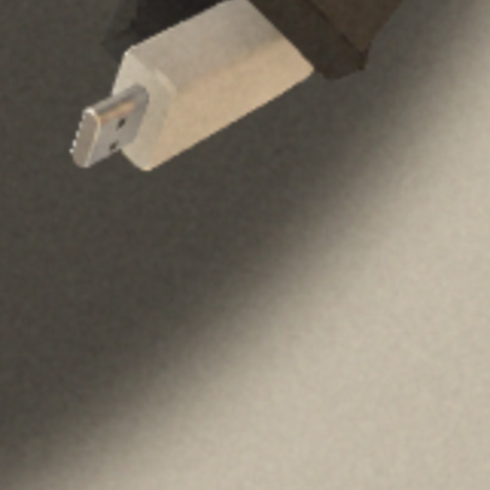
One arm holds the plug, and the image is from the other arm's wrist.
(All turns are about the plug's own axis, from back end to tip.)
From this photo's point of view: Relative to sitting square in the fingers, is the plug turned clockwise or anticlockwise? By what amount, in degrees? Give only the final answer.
31° anticlockwise
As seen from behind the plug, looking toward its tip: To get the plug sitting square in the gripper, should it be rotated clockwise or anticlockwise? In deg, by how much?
31° anticlockwise
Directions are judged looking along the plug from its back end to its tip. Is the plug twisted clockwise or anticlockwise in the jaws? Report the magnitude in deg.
31° clockwise
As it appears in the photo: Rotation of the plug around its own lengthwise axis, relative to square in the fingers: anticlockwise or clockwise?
anticlockwise
